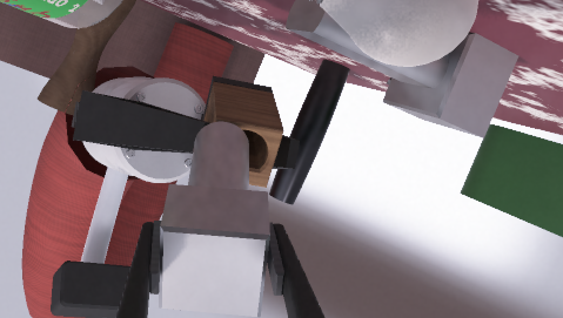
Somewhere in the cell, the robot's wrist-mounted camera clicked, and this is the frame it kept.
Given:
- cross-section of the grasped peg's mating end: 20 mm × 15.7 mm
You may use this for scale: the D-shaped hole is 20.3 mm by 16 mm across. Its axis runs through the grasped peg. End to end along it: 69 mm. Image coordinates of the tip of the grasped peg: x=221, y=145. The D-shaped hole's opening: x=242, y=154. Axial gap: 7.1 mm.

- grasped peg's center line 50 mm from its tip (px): x=215, y=230
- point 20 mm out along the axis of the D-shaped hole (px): x=246, y=183
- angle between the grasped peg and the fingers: 6.5°
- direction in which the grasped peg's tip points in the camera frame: [0.08, -0.42, 0.90]
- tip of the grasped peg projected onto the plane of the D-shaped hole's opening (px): x=220, y=136
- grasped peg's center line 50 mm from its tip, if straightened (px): x=229, y=231
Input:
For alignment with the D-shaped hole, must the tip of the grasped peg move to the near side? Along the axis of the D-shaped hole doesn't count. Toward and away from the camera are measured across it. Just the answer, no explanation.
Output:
no
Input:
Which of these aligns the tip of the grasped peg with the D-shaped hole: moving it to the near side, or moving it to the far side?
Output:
far side
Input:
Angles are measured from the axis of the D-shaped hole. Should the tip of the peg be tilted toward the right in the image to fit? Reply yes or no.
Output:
no
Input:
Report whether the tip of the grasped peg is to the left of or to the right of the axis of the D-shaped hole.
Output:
left
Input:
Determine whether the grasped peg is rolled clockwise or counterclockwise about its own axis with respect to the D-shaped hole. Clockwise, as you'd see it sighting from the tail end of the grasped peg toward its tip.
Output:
counterclockwise
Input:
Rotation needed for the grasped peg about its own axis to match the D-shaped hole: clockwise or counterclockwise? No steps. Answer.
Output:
clockwise
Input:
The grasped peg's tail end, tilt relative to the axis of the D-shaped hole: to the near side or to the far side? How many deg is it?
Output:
near side, 0.7°
